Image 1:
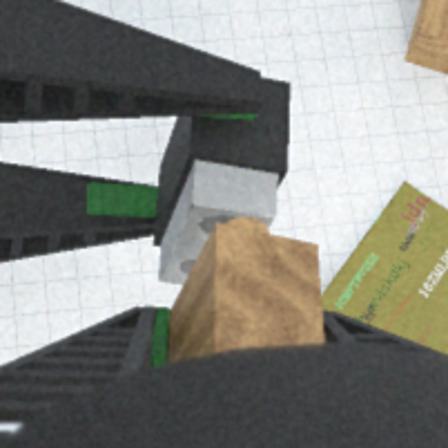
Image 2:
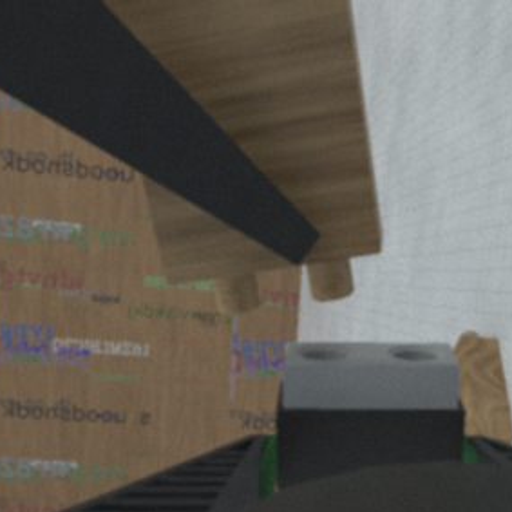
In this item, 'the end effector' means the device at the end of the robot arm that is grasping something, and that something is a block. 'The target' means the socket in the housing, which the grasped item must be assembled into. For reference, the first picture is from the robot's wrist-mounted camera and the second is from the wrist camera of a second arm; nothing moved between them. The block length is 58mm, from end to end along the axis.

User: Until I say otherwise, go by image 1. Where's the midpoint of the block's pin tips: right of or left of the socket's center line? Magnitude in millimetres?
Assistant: Right, 2.6 mm
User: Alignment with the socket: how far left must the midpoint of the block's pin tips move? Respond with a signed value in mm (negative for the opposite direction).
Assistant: +2.6
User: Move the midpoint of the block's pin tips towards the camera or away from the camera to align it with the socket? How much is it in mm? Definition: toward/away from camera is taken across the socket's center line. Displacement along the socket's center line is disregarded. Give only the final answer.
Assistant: Away, 16.1 mm
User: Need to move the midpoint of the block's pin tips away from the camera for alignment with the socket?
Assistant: Yes
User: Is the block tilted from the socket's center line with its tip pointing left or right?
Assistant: Left
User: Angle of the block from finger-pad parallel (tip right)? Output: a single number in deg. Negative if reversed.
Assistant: 0
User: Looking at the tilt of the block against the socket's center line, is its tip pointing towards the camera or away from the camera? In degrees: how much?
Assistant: Away, 9°
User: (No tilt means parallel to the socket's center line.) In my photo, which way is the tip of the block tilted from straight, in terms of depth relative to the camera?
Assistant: Away from the camera
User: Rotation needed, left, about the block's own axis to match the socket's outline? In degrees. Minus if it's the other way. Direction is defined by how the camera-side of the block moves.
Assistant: +4
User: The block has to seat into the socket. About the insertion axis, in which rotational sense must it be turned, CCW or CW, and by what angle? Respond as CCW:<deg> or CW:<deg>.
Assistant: CCW:4
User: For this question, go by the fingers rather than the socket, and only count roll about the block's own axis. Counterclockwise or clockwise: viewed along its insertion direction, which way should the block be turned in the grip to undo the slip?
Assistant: It should be turned counterclockwise in the grip.
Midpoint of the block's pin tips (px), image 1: [226, 261]
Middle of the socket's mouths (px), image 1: [213, 252]
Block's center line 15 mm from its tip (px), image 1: [226, 333]
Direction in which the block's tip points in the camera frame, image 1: [0.02, -0.84, 0.54]
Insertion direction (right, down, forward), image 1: [0.06, -0.92, 0.39]
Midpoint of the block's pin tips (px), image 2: [287, 303]
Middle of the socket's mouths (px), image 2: [370, 352]
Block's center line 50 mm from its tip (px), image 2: [233, 13]
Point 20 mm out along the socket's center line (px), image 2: [372, 250]
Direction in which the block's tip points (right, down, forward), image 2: [0.16, 0.91, 0.39]
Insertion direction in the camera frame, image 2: [-0.01, 0.92, 0.40]
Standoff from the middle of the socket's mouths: 9.9 mm
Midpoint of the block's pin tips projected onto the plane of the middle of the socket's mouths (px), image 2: [287, 353]
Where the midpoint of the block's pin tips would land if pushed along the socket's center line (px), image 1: [229, 211]
